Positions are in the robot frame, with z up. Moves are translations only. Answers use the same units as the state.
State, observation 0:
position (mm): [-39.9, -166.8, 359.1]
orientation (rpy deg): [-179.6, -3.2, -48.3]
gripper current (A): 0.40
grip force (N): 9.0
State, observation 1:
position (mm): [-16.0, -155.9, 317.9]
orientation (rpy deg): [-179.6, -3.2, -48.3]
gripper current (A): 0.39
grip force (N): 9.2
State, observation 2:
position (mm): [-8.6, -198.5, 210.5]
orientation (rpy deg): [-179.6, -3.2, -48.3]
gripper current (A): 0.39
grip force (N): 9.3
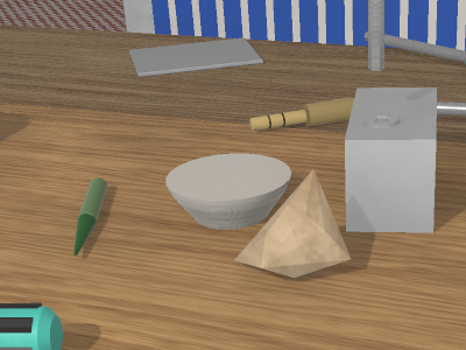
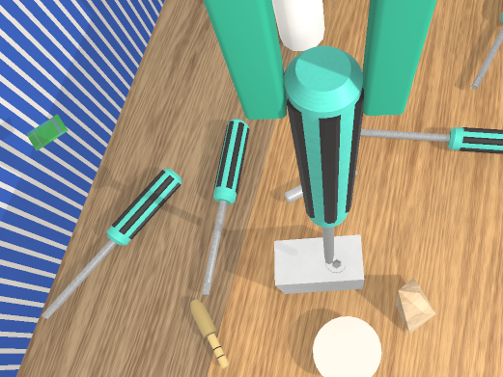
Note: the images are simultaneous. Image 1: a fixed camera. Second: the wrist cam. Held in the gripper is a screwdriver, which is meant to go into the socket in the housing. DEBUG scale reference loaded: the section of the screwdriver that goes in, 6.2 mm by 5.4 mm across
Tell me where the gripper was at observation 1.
[-16.0, -155.9, 317.9]
